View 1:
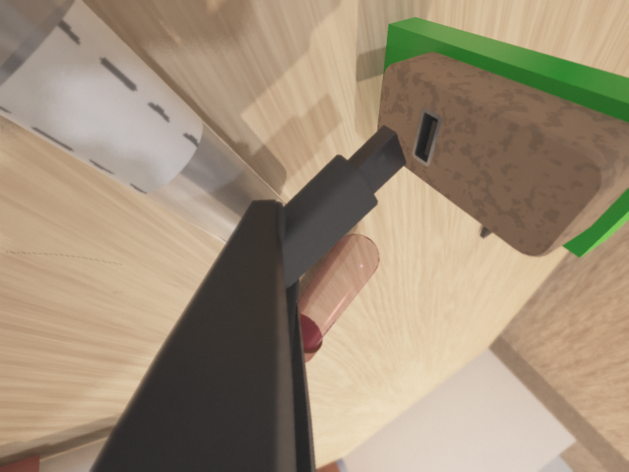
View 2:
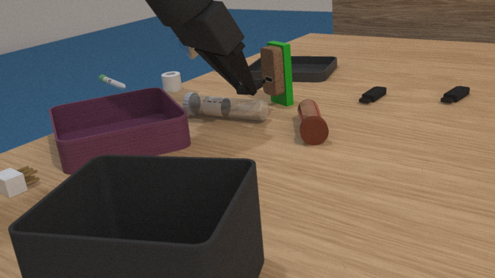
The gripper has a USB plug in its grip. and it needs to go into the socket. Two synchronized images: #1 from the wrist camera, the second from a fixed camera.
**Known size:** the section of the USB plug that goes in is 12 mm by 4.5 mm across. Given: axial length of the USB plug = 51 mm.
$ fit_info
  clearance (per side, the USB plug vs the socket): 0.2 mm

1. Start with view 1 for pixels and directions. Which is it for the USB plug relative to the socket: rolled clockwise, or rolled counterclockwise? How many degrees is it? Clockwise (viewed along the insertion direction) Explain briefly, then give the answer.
Across its tip, its midline runs from (389, 140) to (402, 148)
Matched to the socket, that would run from (389, 140) to (402, 148)
So it's rolled about 0°
Answer: 0°
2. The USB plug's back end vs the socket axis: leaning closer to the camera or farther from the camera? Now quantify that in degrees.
17° farther
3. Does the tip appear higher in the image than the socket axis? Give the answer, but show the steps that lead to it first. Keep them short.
Tip at (396, 144), socket at (425, 138)
Gap along the axis ≈ 10.1 mm
Pushed straight in, it lands at (427, 131)
Its miss has a component of 5.4 px up in the image
Scale that way ≈ 3.98 px/mm
Offset = 5.4 / 3.98 = 1.4 mm
Answer: Yes
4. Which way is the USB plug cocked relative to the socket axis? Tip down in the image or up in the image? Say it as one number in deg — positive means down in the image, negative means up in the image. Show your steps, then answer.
Tip at (396, 144)
30 mm back along its center line: (307, 229)
If it were straight, that would be at (285, 189)
The difference has a component of 47.7 px down in the image
At about 4.28 px/mm, that's 47.7 / 4.28 = 11.1 mm
Its back end leans asin(11.1 / 30) = 22° that way, so its tip points up in the image
Answer: -22
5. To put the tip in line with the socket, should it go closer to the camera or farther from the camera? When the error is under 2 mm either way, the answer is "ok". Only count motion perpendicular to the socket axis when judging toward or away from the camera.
ok
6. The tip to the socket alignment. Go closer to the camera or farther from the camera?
Farther
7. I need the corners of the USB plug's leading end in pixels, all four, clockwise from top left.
(383, 124), (396, 131), (407, 163), (395, 155)
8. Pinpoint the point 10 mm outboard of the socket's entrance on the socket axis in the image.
(394, 151)
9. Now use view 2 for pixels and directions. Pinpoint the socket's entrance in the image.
(268, 79)
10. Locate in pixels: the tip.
(260, 80)
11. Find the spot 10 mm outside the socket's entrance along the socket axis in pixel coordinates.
(262, 81)
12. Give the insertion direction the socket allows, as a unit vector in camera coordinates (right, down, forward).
[0.81, -0.28, 0.52]
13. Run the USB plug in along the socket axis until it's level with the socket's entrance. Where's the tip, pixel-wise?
(267, 78)
